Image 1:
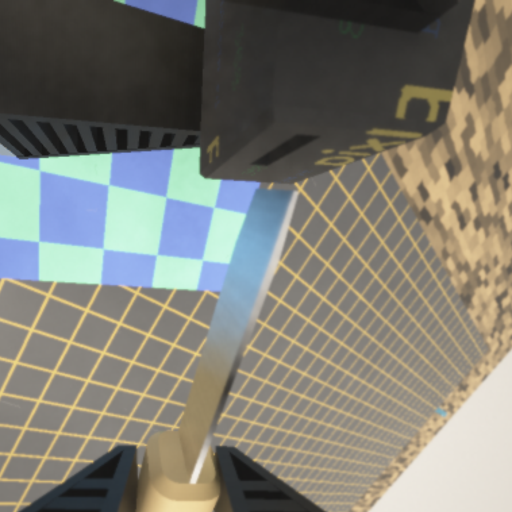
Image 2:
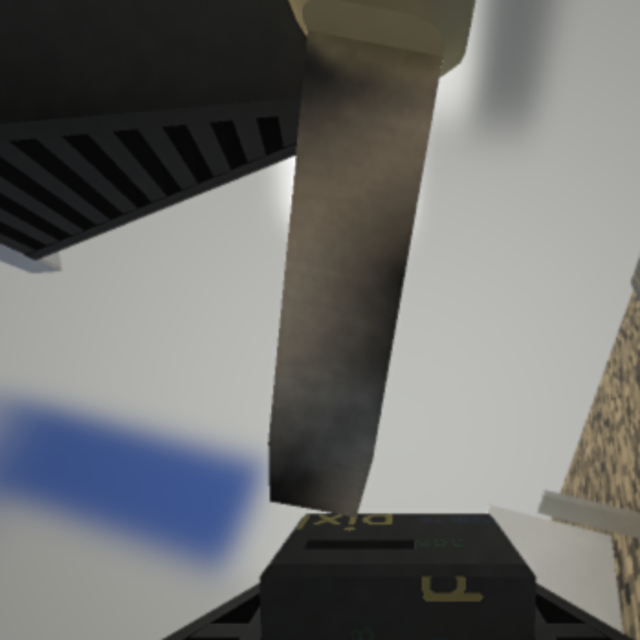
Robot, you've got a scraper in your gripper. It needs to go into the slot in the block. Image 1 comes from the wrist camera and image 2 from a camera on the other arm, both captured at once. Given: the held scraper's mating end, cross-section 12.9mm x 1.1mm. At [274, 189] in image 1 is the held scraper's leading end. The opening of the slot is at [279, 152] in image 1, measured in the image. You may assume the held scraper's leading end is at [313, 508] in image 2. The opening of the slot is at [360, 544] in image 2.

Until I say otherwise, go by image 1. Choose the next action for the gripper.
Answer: Swing the scraper's rear end 14° right and 5° closer to the camera, pivoting on its leading end. Move the scraper 6 mm farther from the camera. Then push it straight in.
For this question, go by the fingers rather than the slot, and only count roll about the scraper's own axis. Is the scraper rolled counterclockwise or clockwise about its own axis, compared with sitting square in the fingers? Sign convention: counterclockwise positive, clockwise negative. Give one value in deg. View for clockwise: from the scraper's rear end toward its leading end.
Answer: -10
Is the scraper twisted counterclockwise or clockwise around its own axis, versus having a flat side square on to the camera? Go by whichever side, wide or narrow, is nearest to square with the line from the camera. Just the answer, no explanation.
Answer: Clockwise
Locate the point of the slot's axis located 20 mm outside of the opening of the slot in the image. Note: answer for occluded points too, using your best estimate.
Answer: [265, 289]
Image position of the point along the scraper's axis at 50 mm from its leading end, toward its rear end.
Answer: [184, 457]
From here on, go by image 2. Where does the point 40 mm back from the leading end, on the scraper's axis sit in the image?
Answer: [361, 157]
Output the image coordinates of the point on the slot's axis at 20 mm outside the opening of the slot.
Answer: [359, 398]
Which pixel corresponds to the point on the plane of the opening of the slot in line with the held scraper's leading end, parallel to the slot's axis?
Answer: [314, 553]
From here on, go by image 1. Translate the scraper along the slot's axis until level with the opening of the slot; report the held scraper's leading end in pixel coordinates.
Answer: [280, 138]
